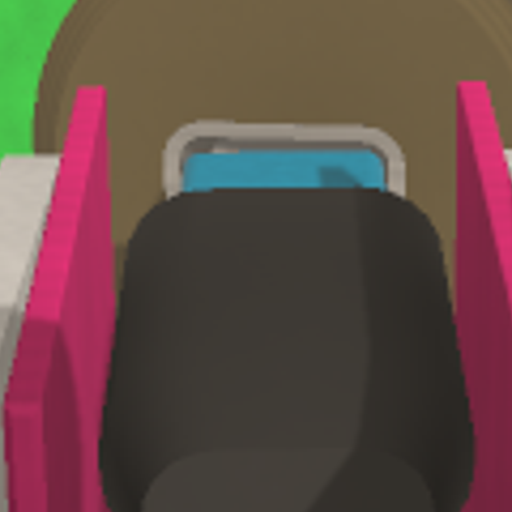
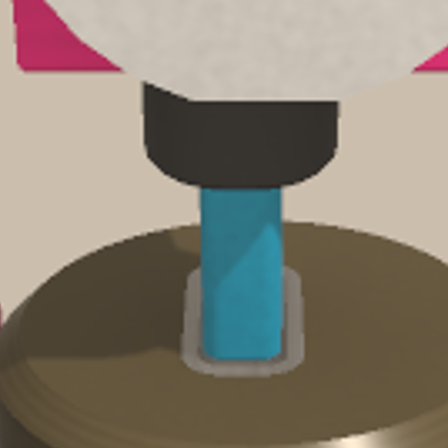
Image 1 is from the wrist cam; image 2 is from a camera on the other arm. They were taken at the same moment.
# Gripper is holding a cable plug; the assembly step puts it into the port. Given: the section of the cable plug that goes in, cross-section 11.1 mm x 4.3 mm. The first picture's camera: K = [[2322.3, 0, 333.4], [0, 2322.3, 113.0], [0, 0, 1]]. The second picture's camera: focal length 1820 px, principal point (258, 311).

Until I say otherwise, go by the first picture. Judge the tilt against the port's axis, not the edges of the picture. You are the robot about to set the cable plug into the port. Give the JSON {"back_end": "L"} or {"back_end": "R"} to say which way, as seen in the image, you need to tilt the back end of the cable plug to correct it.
{"back_end": "L"}
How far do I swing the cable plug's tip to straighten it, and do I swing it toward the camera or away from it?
2°, toward the camera
